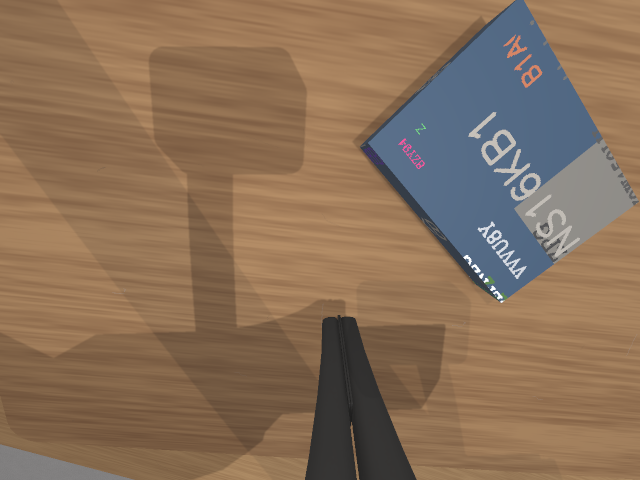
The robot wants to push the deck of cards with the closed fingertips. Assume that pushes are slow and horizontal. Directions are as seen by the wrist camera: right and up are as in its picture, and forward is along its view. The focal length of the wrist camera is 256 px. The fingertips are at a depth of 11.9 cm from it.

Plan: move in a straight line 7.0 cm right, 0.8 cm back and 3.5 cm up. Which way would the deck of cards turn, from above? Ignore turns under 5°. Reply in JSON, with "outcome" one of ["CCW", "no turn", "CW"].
{"outcome": "CCW"}

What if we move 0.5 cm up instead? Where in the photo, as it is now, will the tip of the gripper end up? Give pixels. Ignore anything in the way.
(338, 313)
